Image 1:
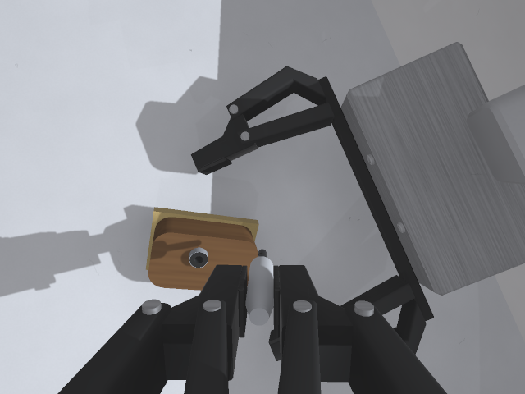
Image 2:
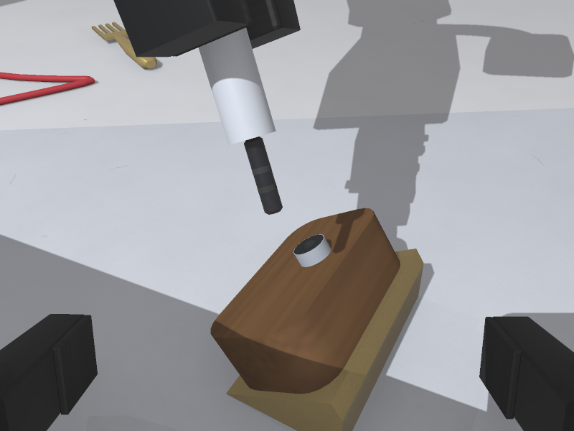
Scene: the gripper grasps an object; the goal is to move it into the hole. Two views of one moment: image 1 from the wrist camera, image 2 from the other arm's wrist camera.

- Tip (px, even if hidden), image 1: [262, 252]
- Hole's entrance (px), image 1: [198, 259]
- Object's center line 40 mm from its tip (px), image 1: [259, 303]
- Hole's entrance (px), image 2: [308, 244]
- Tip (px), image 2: [274, 212]
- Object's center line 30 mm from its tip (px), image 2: [225, 47]
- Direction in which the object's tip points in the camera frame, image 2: [0.28, 0.94, 0.19]
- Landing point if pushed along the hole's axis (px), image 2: [325, 297]
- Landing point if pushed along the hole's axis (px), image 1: [253, 230]
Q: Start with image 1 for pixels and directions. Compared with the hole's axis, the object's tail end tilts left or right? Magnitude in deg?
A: Left, 11°
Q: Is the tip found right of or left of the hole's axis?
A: Right
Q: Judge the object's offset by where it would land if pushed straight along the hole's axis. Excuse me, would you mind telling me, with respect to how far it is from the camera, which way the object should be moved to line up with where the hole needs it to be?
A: Farther from the camera
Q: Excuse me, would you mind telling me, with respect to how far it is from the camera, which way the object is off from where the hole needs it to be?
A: Too near the camera
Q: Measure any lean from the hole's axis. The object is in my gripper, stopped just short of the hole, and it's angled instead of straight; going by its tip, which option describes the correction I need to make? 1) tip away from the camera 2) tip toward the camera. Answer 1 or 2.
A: 2
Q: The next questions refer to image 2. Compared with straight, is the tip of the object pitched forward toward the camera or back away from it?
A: The tip is pitched forward toward the camera.
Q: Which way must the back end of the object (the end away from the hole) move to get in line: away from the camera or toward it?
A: Toward it
